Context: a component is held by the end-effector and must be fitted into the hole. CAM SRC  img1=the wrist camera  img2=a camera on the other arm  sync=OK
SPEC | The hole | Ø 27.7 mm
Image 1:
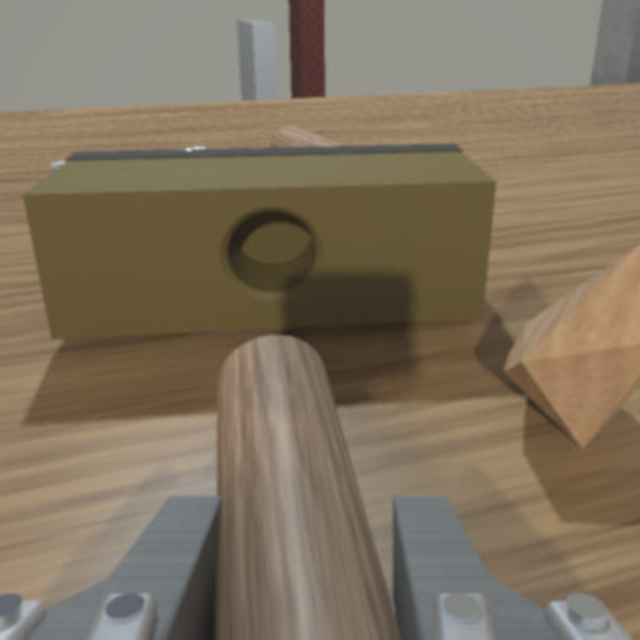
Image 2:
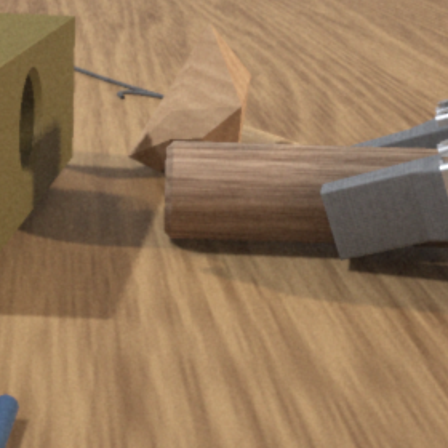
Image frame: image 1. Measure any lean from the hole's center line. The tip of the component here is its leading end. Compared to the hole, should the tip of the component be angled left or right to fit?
Right.
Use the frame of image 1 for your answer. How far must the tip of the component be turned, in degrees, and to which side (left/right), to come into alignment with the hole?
5 degrees, right
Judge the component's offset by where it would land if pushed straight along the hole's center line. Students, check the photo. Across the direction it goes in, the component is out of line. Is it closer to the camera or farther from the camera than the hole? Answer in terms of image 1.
Farther
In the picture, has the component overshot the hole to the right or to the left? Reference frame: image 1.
It has overshot to the right.
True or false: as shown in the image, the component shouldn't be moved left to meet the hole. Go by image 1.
False
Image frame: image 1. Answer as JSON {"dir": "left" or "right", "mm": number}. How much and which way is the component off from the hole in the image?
{"dir": "right", "mm": 0.9}
